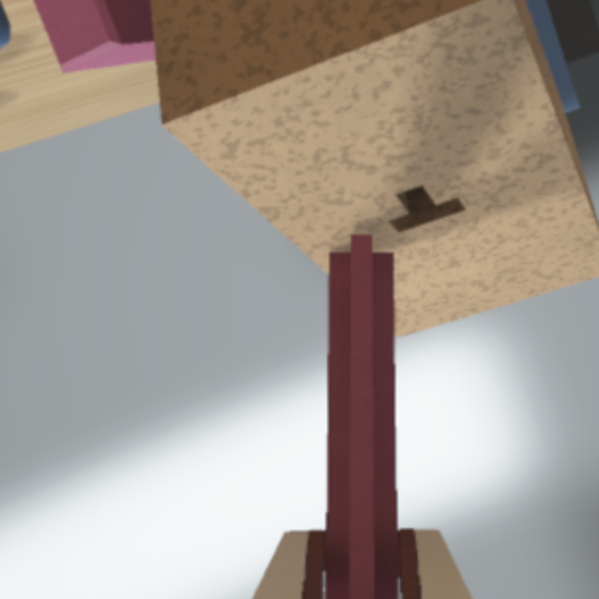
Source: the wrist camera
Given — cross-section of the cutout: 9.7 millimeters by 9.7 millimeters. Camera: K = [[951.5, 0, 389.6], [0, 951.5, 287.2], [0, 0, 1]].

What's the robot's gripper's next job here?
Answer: Tilt the held piece's tail end 9.6° right and 2.2° closer to the camera, pivoting on its leading end. Turn it 21.5° counterclockwise, as seen from its tail end. Shift the held piece 8.7 mm right and 6.0 mm closer to the camera. Then slide it straight in.
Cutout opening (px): (420, 206)
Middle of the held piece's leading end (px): (361, 248)
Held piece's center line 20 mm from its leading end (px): (361, 393)
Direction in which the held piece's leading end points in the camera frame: [-0.01, -0.93, 0.38]
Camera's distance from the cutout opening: 12.2 cm
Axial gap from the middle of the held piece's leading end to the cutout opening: 1.1 mm
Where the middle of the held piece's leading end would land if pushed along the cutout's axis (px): (360, 240)
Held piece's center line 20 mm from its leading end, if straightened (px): (387, 388)
